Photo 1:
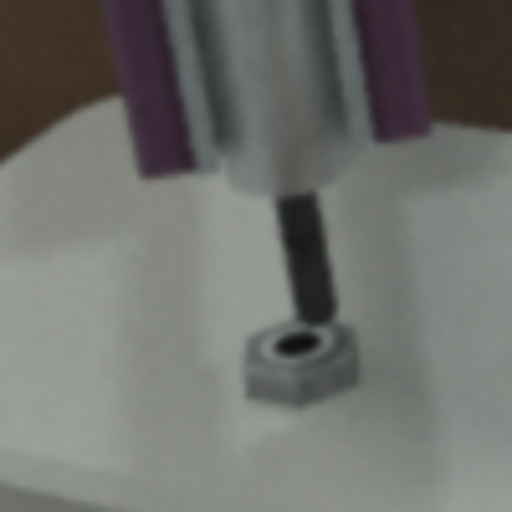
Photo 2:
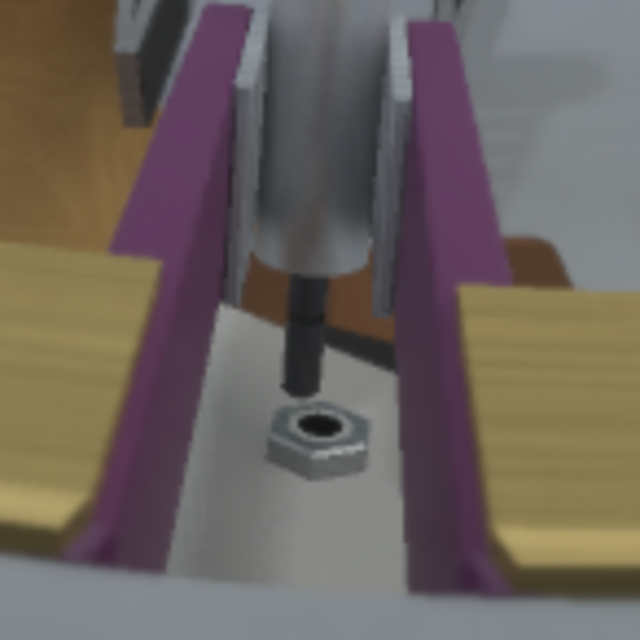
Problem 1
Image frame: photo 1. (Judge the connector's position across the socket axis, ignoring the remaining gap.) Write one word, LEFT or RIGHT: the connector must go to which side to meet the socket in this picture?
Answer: LEFT

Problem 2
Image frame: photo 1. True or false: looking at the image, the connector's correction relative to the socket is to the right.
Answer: False

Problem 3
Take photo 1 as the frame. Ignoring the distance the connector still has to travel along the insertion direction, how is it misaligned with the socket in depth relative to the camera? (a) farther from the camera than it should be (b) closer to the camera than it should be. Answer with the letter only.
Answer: b

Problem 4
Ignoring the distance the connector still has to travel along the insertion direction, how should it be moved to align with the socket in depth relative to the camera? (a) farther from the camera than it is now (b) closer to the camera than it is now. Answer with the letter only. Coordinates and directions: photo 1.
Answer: a
